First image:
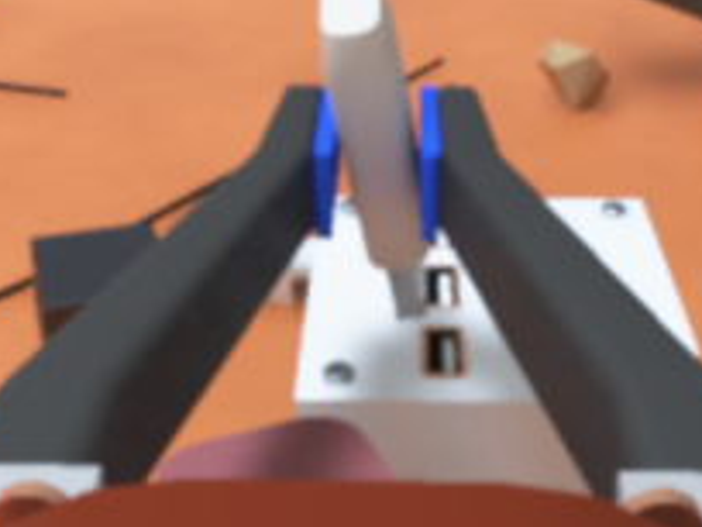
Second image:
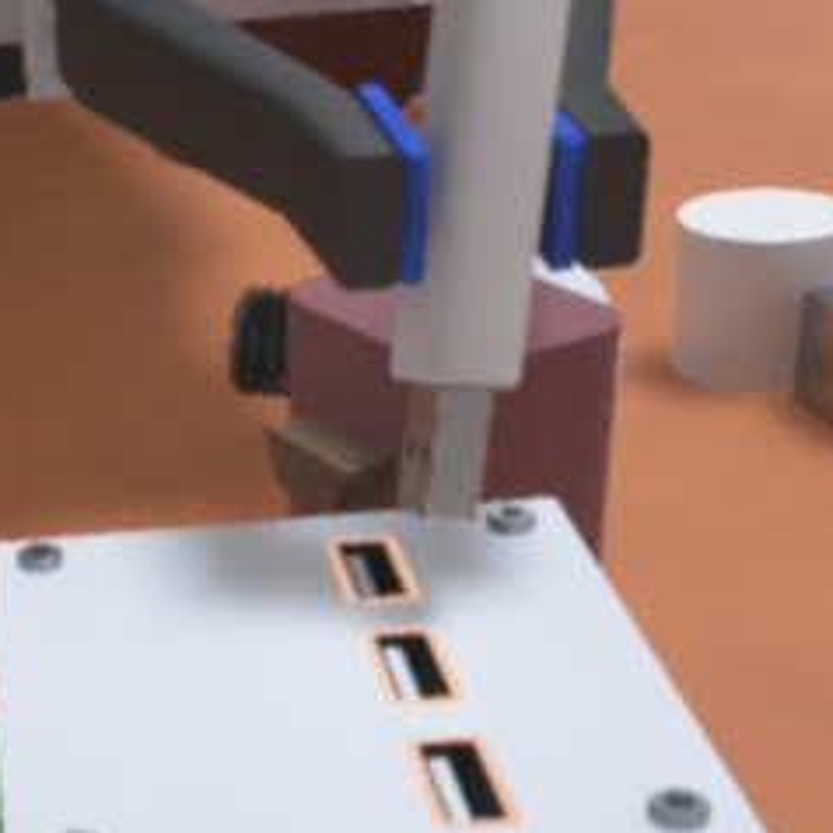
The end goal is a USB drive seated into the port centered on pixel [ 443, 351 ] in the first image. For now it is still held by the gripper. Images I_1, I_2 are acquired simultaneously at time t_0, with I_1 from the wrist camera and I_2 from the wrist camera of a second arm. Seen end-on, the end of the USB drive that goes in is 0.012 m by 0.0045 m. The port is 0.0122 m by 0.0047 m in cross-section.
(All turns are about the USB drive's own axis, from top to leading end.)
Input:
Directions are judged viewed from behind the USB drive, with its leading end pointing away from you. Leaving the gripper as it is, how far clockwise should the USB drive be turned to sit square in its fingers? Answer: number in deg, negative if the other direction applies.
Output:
+1
